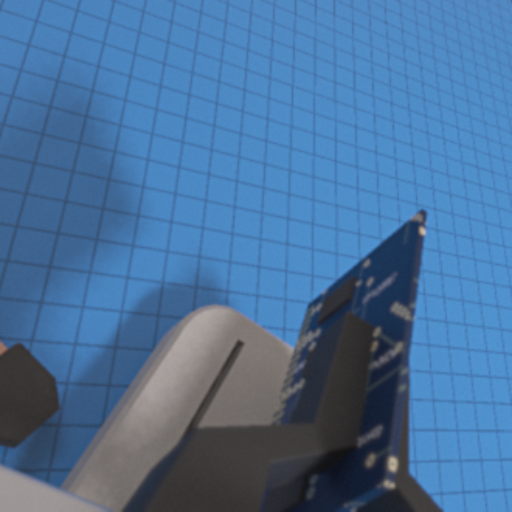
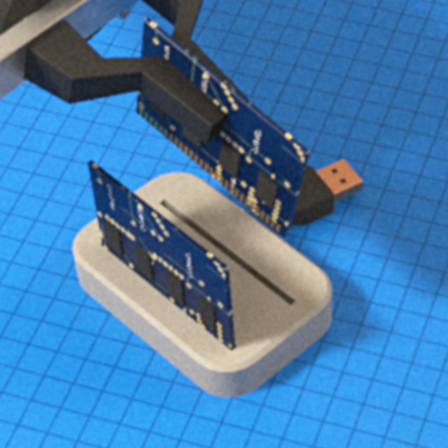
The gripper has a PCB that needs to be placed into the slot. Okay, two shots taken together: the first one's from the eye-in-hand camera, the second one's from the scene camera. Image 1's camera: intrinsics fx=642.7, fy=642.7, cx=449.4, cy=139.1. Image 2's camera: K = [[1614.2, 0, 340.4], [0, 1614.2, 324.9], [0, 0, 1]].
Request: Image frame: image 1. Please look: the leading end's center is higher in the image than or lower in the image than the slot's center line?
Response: lower
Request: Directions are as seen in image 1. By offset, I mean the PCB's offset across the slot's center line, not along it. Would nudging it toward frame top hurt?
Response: No
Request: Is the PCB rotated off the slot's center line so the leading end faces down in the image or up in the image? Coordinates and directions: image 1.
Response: down
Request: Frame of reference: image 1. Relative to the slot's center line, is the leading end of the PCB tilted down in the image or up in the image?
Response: down
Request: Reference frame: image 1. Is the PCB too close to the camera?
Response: No.
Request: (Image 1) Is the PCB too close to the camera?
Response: No.
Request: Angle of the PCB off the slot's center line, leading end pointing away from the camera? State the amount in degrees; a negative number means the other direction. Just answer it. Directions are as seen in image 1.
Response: -10.3
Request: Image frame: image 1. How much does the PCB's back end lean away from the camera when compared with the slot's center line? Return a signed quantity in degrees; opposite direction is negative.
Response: 10.3
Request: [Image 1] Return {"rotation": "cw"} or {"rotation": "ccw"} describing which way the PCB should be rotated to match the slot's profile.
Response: {"rotation": "cw"}
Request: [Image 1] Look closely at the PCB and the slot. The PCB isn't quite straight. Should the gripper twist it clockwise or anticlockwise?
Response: clockwise
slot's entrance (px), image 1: (179, 448)
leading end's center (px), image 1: (276, 416)
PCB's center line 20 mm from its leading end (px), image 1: (334, 373)
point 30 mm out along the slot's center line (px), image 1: (232, 424)
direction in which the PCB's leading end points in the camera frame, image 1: [-0.67, 0.60, 0.43]
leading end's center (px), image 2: (211, 173)
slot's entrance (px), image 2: (225, 250)
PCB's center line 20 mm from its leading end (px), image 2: (217, 133)
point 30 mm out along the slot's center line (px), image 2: (219, 184)
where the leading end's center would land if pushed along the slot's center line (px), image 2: (219, 262)
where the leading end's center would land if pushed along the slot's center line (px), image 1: (200, 449)
